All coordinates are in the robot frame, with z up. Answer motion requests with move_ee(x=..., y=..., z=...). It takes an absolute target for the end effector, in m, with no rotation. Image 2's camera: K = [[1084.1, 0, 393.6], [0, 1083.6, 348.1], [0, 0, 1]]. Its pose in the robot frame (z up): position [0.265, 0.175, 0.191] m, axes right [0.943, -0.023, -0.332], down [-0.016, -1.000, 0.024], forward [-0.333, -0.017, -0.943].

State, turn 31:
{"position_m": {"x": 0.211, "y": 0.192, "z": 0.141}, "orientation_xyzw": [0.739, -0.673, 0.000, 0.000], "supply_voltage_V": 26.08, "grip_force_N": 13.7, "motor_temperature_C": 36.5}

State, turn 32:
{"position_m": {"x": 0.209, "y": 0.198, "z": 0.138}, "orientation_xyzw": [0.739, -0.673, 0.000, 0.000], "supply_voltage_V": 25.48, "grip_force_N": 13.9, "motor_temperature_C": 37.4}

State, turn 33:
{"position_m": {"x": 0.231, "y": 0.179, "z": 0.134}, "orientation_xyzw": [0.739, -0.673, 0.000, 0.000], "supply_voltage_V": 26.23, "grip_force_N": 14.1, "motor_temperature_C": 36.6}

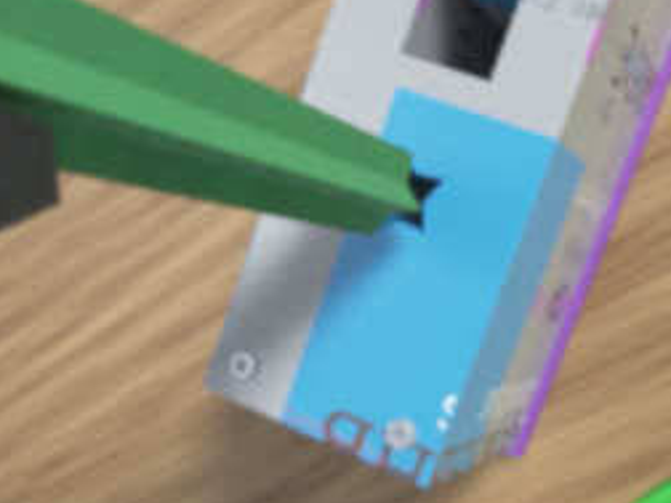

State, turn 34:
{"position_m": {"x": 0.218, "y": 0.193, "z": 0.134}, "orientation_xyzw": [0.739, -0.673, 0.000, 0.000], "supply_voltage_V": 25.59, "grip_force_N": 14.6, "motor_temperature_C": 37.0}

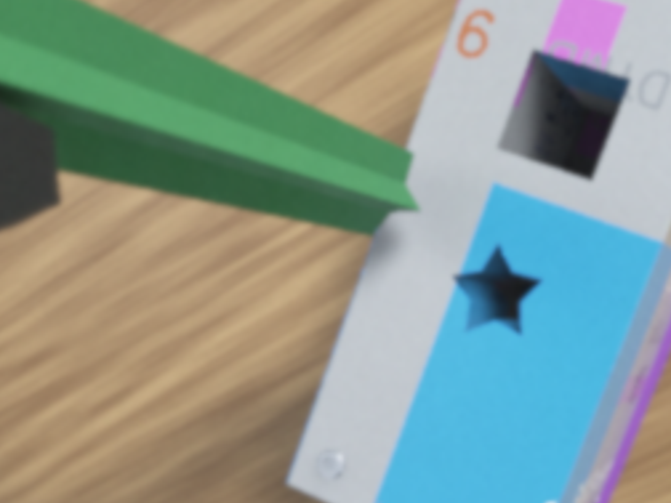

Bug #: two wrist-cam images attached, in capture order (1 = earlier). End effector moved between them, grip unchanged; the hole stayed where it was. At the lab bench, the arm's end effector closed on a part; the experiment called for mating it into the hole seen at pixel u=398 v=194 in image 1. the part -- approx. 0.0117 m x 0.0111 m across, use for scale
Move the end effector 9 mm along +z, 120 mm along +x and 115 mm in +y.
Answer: move_ee(x=0.338, y=0.308, z=0.143)
